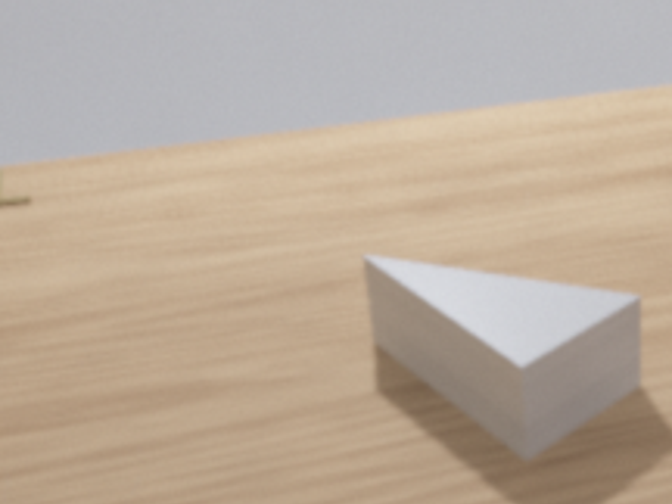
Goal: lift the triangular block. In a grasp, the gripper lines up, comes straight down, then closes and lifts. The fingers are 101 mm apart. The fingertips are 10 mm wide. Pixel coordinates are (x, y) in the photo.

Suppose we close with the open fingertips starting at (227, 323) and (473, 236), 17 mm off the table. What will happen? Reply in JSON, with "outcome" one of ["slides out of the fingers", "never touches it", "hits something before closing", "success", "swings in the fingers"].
{"outcome": "never touches it"}
